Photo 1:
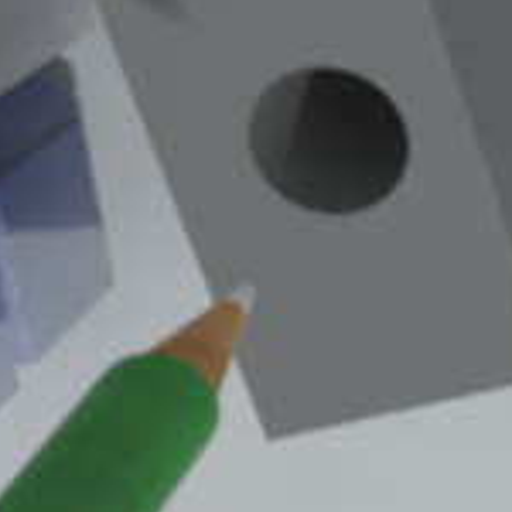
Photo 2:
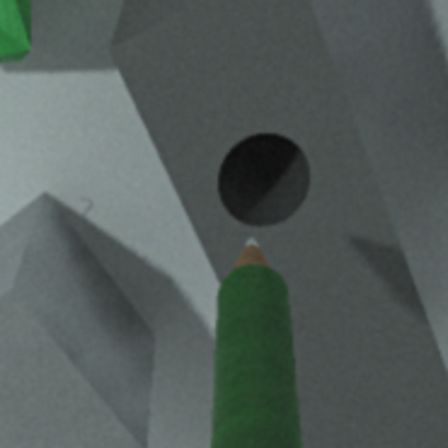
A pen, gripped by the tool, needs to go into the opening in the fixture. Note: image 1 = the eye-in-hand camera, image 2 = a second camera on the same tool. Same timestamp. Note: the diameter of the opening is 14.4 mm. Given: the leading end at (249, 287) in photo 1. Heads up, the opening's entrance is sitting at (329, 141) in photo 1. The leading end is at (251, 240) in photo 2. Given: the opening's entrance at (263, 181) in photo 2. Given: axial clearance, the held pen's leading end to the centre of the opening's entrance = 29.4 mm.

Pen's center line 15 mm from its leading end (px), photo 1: (182, 373)
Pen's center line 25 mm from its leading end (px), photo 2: (253, 314)
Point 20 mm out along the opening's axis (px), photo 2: (269, 225)
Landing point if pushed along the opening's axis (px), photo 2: (245, 173)
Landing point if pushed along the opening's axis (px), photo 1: (360, 159)

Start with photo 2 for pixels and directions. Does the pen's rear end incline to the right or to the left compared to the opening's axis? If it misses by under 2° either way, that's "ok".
ok

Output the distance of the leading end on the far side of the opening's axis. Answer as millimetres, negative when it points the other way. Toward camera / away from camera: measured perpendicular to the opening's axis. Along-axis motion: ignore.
-1.6

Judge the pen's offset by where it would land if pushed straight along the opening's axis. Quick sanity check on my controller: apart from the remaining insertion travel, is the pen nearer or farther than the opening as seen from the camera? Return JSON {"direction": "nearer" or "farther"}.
{"direction": "nearer"}

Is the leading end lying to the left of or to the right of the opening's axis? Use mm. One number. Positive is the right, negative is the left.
-2.7

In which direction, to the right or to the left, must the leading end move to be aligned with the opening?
Right
